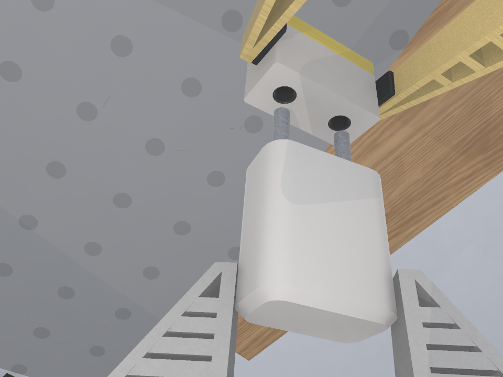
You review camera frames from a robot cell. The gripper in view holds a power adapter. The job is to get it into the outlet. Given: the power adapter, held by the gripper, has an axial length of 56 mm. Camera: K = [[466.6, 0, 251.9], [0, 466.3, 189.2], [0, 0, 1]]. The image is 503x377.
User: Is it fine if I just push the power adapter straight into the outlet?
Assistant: No. Roll the power adapter 7 degrees clockwise, as seen from its tail end. Move the power adapter 2 mm nearer to the camera. Then push it straight in.

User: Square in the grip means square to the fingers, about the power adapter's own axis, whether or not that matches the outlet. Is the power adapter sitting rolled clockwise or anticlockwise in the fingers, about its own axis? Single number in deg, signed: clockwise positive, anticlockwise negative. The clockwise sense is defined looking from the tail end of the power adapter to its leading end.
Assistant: 27

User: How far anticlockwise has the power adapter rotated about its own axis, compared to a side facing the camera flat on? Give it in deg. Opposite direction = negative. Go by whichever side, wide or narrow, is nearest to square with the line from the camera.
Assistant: -31

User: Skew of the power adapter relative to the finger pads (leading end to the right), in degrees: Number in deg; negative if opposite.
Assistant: 0
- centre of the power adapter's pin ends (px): (312, 123)
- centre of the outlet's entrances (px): (312, 109)
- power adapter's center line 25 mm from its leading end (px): (313, 198)
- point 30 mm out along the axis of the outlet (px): (314, 199)
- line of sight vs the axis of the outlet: 45 degrees
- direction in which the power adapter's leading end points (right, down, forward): [0.06, -0.82, 0.57]
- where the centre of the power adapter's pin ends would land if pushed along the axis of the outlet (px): (312, 115)
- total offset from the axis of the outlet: 2 mm
